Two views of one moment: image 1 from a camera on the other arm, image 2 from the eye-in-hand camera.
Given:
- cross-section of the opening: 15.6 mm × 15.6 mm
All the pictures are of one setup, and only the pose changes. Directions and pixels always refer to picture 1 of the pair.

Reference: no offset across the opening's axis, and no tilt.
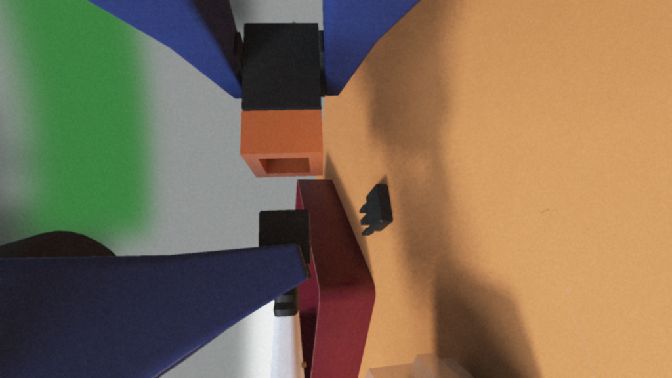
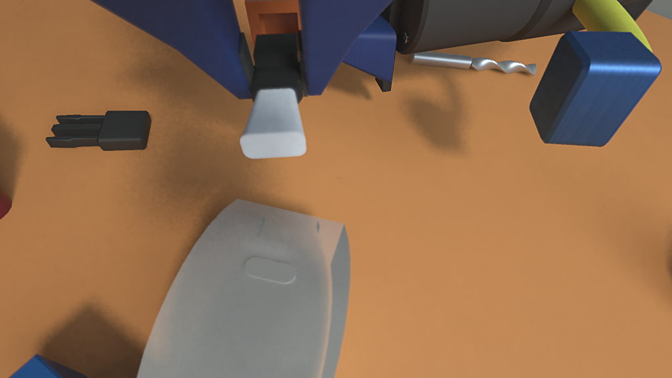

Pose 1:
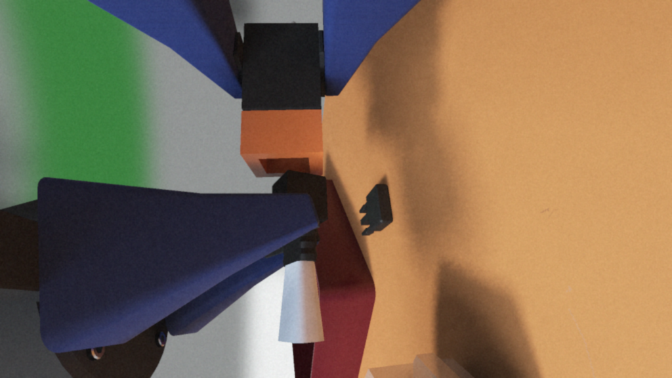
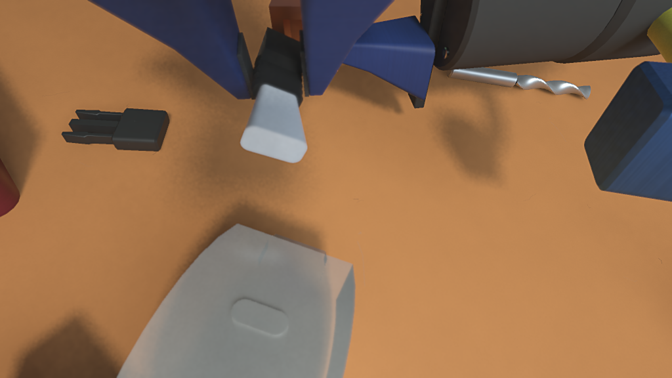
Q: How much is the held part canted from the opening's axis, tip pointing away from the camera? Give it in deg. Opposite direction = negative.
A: +7
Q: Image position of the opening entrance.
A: (286, 166)
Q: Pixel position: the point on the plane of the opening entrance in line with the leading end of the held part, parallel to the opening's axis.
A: (298, 174)

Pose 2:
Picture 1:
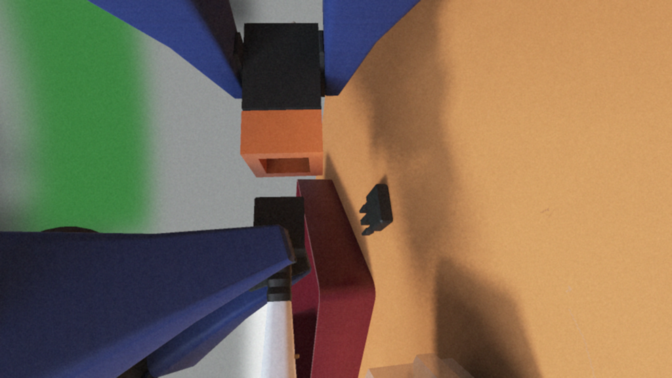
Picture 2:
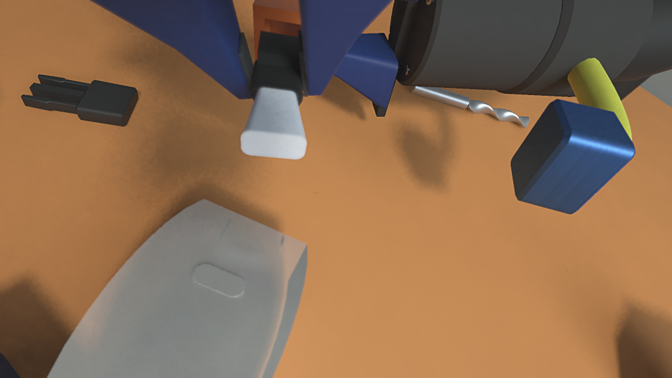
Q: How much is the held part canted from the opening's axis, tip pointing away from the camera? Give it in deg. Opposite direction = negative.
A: +7
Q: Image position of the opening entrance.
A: (286, 166)
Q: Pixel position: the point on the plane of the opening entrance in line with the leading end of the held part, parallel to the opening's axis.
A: (280, 166)

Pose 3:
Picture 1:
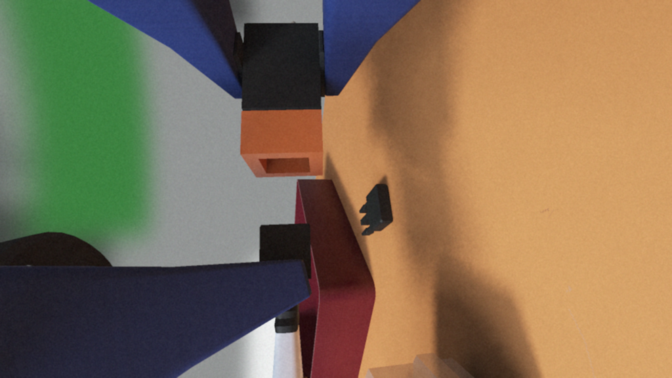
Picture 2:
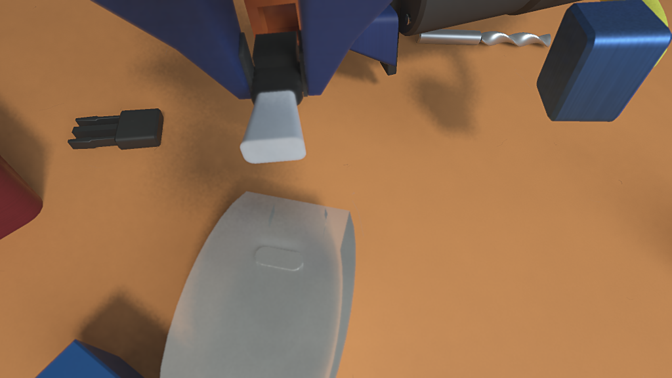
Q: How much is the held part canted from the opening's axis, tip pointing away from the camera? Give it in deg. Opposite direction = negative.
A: -1
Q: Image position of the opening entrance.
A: (286, 166)
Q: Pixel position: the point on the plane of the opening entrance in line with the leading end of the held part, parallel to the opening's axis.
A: (286, 166)

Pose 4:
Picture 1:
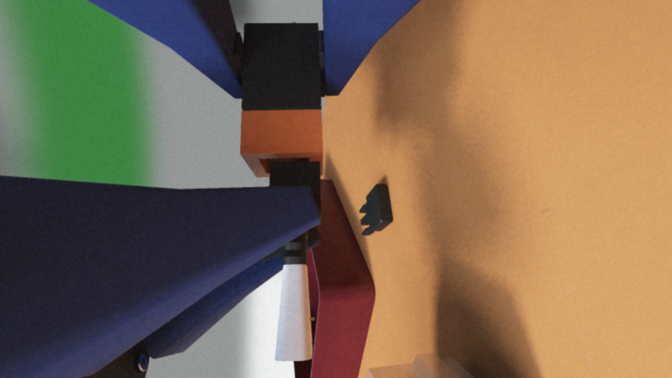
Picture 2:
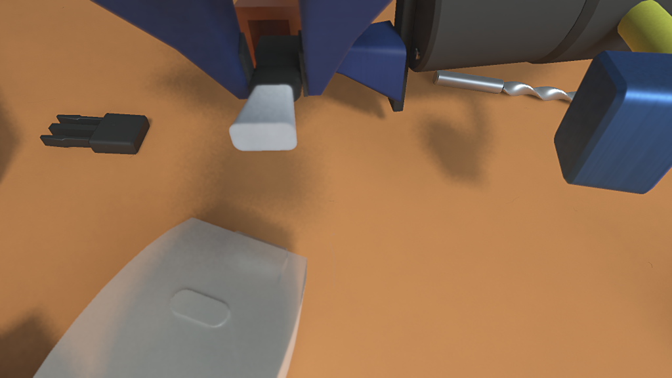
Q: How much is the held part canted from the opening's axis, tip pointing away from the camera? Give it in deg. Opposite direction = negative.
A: +4
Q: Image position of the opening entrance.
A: (286, 166)
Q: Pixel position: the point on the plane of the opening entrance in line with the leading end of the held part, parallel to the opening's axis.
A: (296, 161)
